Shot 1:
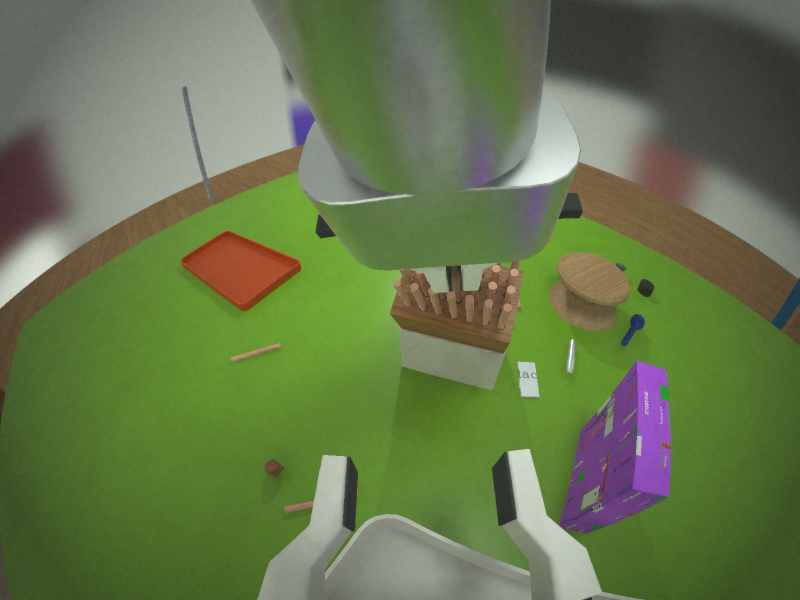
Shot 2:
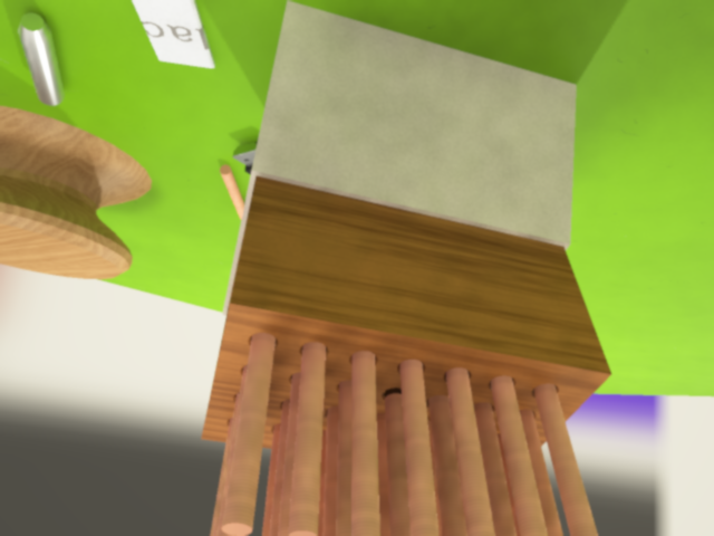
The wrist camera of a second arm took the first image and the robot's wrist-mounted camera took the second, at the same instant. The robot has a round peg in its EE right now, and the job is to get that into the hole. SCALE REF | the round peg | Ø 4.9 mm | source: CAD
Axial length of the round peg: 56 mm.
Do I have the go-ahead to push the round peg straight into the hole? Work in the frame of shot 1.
Yes. It's lined up and straight, so push it straight in.
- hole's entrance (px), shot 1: [458, 299]
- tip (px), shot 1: [457, 299]
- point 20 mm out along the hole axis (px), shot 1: [456, 288]
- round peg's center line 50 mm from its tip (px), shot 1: [454, 267]
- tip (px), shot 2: [395, 399]
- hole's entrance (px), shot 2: [395, 395]
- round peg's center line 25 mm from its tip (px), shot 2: [401, 508]
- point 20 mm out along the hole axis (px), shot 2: [400, 479]
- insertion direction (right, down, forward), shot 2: [-0.01, -0.69, 0.72]
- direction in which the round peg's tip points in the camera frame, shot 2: [-0.01, -0.69, 0.73]
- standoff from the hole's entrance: 1.1 mm
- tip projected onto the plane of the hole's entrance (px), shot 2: [395, 395]
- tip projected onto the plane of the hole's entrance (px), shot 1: [458, 299]
